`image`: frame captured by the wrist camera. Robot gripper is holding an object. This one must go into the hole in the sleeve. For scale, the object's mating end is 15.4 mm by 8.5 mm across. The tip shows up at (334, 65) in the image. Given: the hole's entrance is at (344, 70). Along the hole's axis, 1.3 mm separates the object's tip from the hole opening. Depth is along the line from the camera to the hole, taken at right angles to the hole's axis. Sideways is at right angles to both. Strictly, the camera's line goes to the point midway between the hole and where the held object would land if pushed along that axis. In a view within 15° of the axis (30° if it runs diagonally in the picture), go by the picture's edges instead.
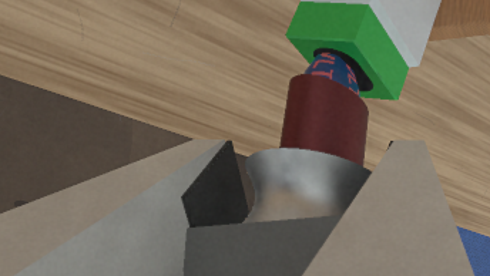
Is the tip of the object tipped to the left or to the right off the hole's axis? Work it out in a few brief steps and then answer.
Tip at (334, 65)
30 mm back along its center line: (318, 195)
If it were straight, that would be at (285, 190)
The difference has a component of 32.5 px to the right
At about 5.2 px/mm, that's 32.5 / 5.2 = 6.2 mm
Its tail end leans asin(6.2 / 30) = 12° that way, so its tip points to the left
=> Left
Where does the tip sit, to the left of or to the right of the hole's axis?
Left
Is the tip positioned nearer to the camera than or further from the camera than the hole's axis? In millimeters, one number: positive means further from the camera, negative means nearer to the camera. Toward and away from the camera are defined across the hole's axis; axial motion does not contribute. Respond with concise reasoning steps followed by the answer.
Tip at (334, 65), hole at (344, 70)
Gap along the axis ≈ 1.3 mm
Pushed straight in, it lands at (336, 61)
Its miss has a component of 6.4 px nearer to the camera
Scale that way ≈ 2.03 px/mm
Offset = 6.4 / 2.03 = 3.2 mm
=> -3.2
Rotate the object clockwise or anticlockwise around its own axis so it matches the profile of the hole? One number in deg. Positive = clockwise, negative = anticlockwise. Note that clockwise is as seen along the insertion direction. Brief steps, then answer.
Across its tip, its midline runs from (323, 67) to (346, 64)
Matched to the hole, that would run from (322, 67) to (347, 64)
So it's rolled about 2° anticlockwise
=> 2
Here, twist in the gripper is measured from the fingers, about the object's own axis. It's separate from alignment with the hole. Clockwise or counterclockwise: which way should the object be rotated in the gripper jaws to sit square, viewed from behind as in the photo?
Clockwise
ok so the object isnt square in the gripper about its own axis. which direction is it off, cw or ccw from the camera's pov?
ccw
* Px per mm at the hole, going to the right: 4.7
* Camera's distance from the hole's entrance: 15.9 cm
